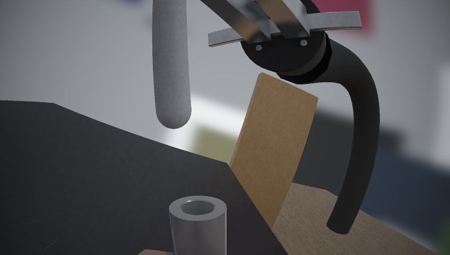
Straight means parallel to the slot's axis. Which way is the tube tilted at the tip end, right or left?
Right
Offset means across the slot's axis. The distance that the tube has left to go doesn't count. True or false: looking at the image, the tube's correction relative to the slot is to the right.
True
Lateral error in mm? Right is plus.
-4.8 mm
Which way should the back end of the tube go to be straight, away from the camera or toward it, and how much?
Away from the camera, 6 degrees.
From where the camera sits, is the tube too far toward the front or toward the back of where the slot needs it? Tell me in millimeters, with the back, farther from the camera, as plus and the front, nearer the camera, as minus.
-2.6 mm
